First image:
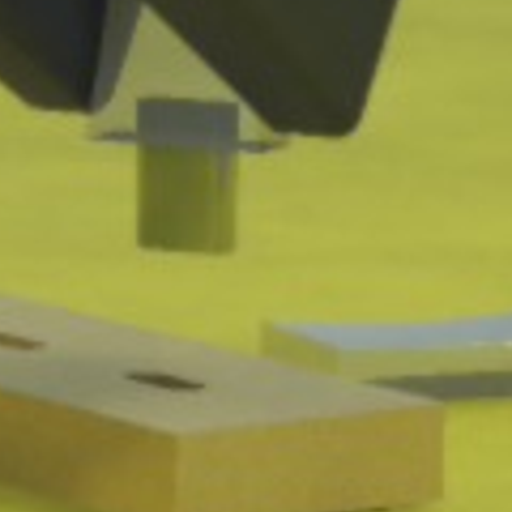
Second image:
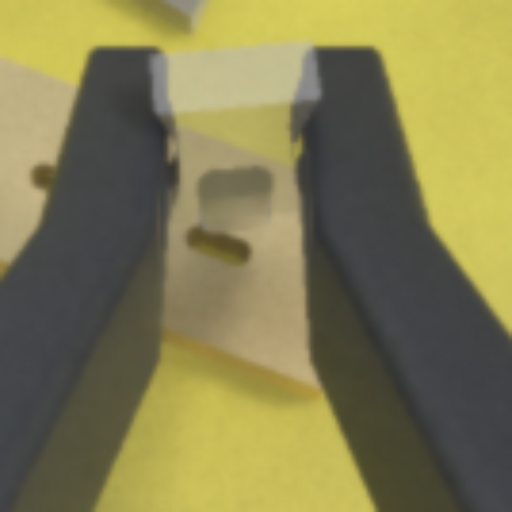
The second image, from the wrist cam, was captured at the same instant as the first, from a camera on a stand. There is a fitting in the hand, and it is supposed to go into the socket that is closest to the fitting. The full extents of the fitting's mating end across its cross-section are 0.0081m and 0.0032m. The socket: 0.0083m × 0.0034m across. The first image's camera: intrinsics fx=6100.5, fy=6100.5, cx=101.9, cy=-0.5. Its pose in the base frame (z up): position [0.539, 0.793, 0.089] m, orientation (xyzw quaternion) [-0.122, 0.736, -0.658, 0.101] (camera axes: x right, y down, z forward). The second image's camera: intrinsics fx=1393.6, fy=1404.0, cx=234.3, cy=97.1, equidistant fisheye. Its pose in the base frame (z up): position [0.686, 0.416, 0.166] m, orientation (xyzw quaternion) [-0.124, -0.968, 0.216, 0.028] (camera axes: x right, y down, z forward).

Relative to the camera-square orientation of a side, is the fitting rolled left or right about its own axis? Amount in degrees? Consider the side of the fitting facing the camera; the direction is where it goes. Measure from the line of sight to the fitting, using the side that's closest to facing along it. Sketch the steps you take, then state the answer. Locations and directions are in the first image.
Across its tip, its midline runs from (140, 245) to (231, 253)
Square to the camera, that would run from (135, 248) to (236, 250)
So it's rolled about 26° left
Answer: 26° left
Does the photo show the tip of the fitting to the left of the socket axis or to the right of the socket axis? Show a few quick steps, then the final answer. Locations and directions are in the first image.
Tip at (185, 249), socket at (164, 381)
Gap along the axis ≈ 10.3 mm
Pushed straight in, it lands at (184, 385)
Its miss has a component of 19.7 px right
Scale that way ≈ 13.35 px/mm
Offset = 19.7 / 13.35 = 1.5 mm
Answer: right
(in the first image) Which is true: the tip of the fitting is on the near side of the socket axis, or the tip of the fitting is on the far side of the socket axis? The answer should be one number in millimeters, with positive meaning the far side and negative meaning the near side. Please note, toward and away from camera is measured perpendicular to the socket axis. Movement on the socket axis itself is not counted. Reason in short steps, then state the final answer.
The first image: tip at (185, 249), socket at (164, 381)
The second image: tip at (235, 218), socket at (218, 245)
Let g be the gap along the axis, d the offset away from the first image's camera, and s the offset to the right in the first image
s ≈ 1.5 mm
In the first image it looks 9.9 mm out along the axis: 0.98 g + 0.18 d = 9.9
In the second image it looks 2.9 mm out along the axis: 0.33 g + 0.82 d + 0.47 s = 2.9
Solving: g = 10.4 mm, d = -1.5 mm
Answer: -1.5
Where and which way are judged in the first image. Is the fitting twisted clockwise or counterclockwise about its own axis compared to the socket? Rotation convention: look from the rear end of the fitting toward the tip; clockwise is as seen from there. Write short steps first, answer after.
Across its tip, its midline runs from (140, 245) to (231, 253)
Matched to the socket, that would run from (156, 242) to (215, 256)
So it's rolled about 28° counterclockwise
Answer: counterclockwise
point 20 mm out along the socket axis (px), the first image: (168, 117)
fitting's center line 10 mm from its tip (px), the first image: (187, 116)
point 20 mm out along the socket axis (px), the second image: (216, 183)
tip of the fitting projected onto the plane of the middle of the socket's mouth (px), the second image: (235, 248)
